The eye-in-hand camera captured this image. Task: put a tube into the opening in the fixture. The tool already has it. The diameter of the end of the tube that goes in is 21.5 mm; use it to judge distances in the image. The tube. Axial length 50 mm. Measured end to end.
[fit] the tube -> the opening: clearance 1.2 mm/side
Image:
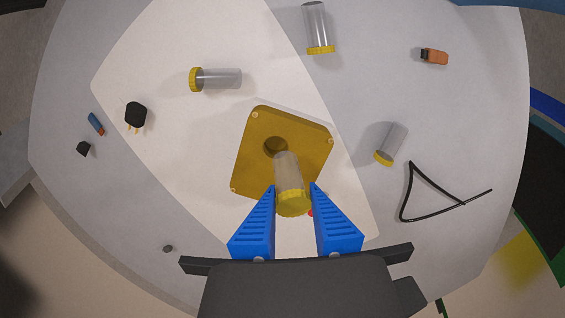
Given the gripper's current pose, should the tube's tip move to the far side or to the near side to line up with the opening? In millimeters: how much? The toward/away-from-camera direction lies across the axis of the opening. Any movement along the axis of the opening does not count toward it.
1 mm to the far side
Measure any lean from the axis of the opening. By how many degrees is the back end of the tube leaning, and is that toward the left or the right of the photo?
8°, toward the right.
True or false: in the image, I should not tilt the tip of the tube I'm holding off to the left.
True
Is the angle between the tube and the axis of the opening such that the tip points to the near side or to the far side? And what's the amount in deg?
16 deg to the near side
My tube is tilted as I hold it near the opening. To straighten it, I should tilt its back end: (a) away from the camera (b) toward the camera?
b
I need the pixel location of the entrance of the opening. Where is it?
(275, 148)
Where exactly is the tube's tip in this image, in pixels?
(284, 159)
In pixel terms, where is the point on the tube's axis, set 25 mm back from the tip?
(288, 181)
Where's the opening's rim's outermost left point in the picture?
(263, 148)
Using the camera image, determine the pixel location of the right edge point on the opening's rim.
(287, 148)
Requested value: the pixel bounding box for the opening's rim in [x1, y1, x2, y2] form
[263, 136, 287, 159]
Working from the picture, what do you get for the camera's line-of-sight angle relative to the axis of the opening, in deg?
24
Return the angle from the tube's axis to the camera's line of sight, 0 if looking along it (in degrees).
44
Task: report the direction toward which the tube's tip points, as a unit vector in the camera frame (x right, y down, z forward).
[-0.13, -0.69, 0.71]
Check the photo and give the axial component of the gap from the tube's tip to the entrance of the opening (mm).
23
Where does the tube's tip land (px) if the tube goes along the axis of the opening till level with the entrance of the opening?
(284, 148)
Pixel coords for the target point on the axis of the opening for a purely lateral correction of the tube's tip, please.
(274, 159)
